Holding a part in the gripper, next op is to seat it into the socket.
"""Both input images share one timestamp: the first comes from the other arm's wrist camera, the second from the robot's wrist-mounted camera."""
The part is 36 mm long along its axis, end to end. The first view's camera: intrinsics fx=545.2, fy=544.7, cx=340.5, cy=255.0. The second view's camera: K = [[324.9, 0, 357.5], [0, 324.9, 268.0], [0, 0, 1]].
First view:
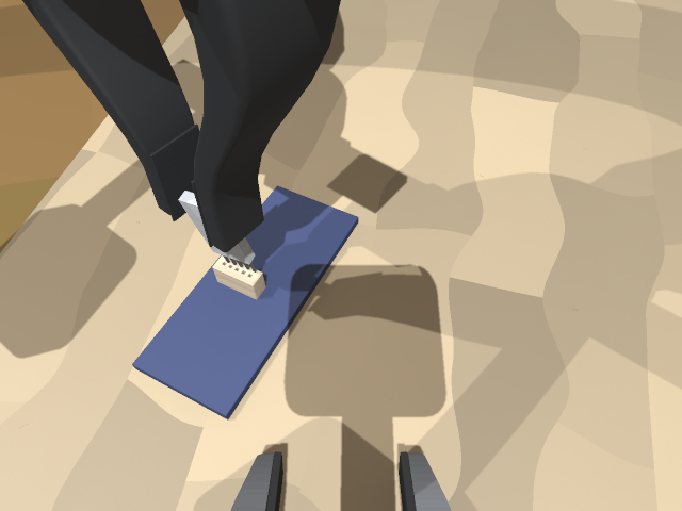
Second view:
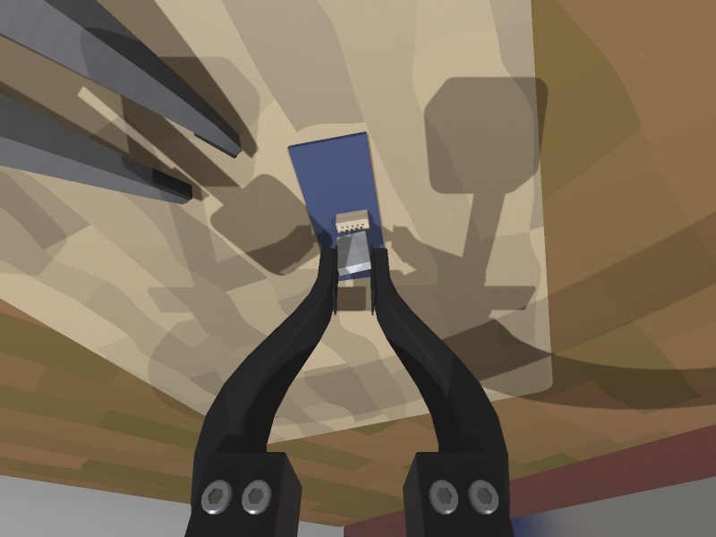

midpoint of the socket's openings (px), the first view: [237, 269]
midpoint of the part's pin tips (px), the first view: [241, 266]
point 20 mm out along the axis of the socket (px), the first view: [225, 230]
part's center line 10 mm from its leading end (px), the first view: [231, 250]
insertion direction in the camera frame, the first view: [0.02, 0.59, 0.81]
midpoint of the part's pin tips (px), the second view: [351, 229]
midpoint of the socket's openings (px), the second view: [352, 226]
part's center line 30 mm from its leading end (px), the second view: [354, 261]
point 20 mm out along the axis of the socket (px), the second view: [352, 251]
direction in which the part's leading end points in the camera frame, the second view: [-0.06, -0.55, 0.83]
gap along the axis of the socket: 0.6 mm
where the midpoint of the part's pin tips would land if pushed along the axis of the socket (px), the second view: [351, 228]
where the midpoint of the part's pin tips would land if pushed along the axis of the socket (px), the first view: [242, 267]
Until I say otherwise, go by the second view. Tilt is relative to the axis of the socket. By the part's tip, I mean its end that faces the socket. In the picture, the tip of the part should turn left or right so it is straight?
right
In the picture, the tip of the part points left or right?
left
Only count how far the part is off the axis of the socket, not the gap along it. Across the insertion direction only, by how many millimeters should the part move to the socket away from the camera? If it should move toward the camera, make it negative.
-1.5 mm
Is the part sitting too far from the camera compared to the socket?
Yes
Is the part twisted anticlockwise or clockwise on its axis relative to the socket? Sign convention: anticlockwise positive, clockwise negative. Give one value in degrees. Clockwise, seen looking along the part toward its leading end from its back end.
3
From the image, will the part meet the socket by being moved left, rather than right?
No
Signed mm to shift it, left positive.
-0.8 mm
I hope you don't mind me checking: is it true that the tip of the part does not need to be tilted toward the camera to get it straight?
No
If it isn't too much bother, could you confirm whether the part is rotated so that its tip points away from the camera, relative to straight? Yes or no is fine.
Yes
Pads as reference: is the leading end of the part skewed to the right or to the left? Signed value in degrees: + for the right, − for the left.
-3
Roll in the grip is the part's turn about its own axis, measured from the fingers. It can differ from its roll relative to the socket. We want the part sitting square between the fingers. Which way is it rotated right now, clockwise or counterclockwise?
Right now it's rotated counterclockwise, by 13°.
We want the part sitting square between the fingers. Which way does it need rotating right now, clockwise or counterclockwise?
It needs rotating clockwise, by 13°.
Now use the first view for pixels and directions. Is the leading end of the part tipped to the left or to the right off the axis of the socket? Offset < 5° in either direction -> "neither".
right
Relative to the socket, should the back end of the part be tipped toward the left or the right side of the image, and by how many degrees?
Toward the right side, 9 degrees
